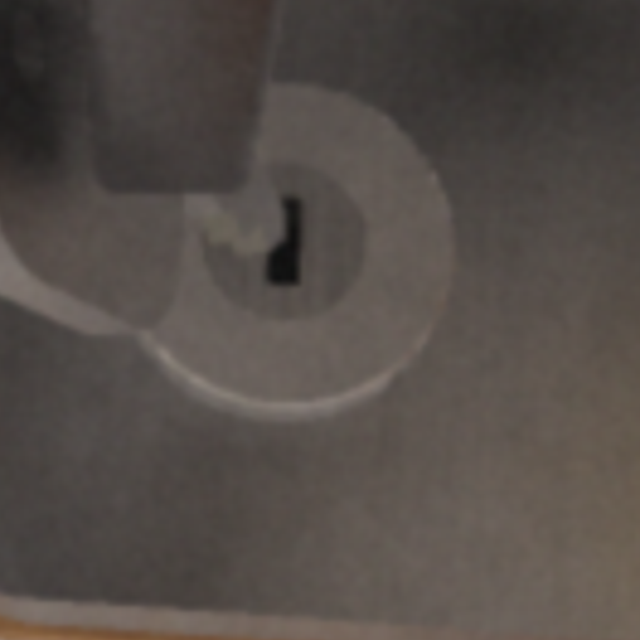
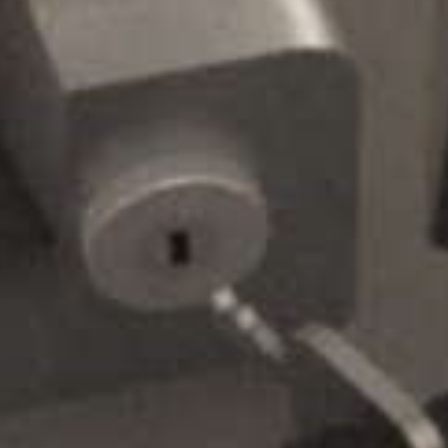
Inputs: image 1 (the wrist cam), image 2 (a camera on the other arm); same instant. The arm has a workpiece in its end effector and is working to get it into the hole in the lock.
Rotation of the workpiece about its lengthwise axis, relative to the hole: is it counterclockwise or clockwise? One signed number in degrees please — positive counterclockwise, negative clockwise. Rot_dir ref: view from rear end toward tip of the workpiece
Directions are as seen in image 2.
4

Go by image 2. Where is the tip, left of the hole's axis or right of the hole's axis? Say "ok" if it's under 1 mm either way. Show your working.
Tip at [208, 292], hole at [179, 247]
Gap along the axis ≈ 10.7 mm
Pushed straight in, it lands at [191, 236]
Its miss has a component of 14.5 px right
Scale that way ≈ 7.11 px/mm
Offset = 14.5 / 7.11 = 2.0 mm
Final answer: Right

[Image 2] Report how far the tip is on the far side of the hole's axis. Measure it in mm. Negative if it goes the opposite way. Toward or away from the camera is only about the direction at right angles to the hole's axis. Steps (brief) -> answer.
Image 2: tip at [208, 292], hole at [179, 247]
Image 1: tip at [267, 226], hole at [284, 241]
Let g be the gap along the axis, d the offset away from image 2's camera, and s the offset to the right in image 2
s ≈ 2.0 mm
In image 2 it looks 6.9 mm out along the axis: 0.74 g + 0.67 d = 6.9
In image 1 it looks 0.8 mm out along the axis: 0.26 g + 0.91 d - 0.31 s = 0.8
Solving: g = 10.7 mm, d = -1.5 mm
Final answer: -1.5

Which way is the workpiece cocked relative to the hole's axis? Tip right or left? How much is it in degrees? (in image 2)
Left, 25°
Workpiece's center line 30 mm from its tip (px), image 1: [82, 103]
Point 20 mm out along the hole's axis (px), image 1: [302, 167]
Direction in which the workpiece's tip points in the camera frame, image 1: [0.45, 0.27, 0.85]
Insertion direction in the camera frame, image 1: [0.02, 0.28, 0.96]
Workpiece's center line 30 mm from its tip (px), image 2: [354, 425]
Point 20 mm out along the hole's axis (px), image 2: [211, 355]
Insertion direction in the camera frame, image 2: [-0.26, -0.71, 0.66]
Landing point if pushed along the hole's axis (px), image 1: [260, 262]
